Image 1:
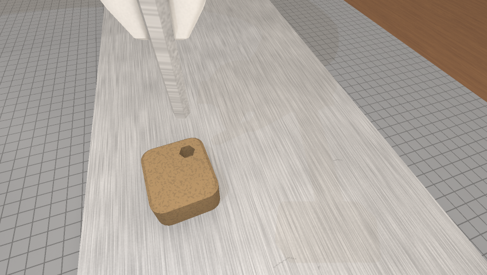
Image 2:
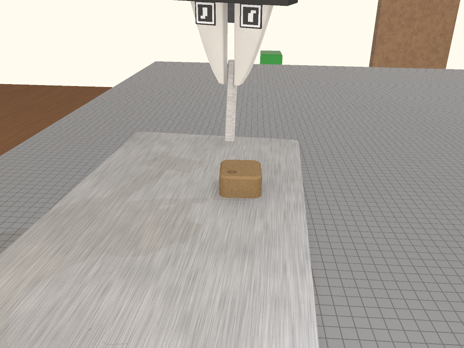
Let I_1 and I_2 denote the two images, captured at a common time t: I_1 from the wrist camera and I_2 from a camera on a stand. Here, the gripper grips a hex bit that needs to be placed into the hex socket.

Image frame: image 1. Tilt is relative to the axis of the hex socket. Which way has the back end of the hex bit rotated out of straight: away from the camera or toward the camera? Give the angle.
Toward the camera, 12°
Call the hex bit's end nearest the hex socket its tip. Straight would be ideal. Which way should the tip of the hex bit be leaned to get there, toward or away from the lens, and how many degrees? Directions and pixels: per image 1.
Toward the lens, 12°
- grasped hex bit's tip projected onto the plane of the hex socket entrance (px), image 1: [189, 146]
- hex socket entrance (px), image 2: [231, 171]
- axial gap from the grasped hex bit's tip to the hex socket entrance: 29 mm
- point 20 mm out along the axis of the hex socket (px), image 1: [181, 129]
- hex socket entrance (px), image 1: [187, 151]
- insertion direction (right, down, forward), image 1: [-0.03, 0.63, 0.78]
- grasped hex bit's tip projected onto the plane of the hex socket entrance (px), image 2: [228, 173]
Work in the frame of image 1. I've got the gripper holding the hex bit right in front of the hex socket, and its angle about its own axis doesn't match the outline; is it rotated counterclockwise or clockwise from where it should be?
It's rotated 23° clockwise from where it should be.
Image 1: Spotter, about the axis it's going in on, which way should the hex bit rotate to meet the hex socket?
Counterclockwise
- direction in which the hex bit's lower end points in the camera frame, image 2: [-0.05, 0.98, 0.18]
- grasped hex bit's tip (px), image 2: [229, 141]
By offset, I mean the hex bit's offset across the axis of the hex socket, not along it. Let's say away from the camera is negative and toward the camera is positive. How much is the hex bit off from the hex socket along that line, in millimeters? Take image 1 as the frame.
-3 mm
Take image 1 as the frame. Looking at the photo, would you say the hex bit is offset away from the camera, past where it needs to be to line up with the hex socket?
Yes
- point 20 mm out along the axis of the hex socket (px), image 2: [232, 150]
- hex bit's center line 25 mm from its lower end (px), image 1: [173, 80]
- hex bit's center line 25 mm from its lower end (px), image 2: [230, 110]
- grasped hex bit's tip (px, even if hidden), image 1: [181, 112]
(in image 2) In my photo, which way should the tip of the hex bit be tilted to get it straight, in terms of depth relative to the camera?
Away from the camera
